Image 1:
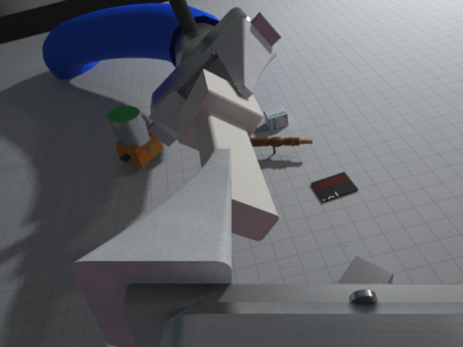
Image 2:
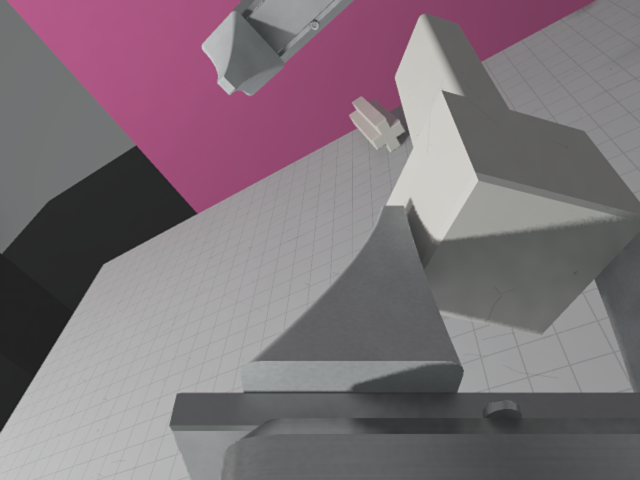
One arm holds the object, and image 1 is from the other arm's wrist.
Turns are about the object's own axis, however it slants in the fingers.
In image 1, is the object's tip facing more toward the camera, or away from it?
toward
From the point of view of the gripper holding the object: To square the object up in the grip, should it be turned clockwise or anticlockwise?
anticlockwise
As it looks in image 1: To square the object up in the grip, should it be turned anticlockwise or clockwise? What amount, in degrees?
clockwise, 16 deg
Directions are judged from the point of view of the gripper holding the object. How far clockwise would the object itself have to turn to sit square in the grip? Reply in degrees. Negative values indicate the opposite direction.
-16
